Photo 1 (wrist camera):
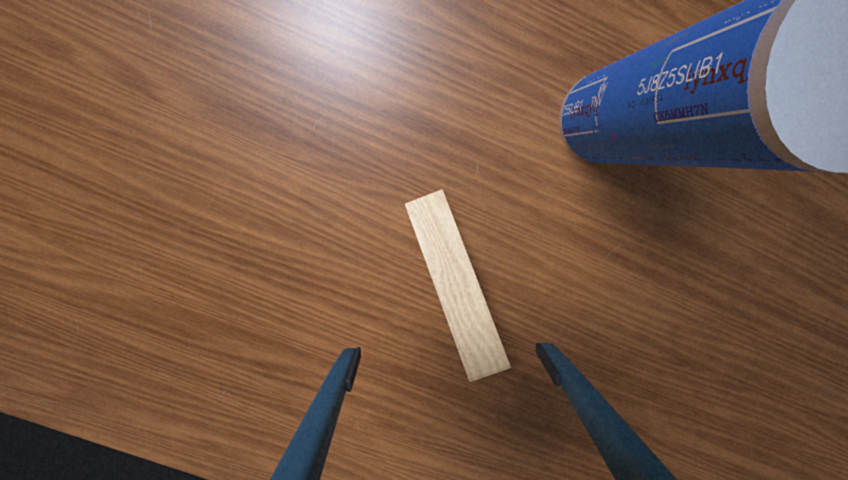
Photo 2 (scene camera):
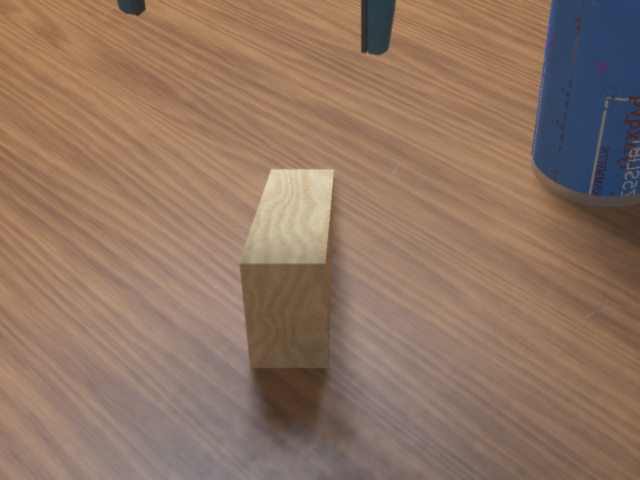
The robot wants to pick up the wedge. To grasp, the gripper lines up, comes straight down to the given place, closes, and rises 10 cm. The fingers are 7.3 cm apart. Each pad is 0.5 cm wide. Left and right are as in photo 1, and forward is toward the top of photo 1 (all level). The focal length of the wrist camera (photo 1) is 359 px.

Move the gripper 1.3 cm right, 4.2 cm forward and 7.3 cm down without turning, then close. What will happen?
The fingers miss it, and close on air.

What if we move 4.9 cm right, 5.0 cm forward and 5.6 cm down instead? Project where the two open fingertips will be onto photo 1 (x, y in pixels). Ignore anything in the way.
[465, 211] and [600, 208]

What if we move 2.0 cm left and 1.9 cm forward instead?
[308, 308] and [488, 303]
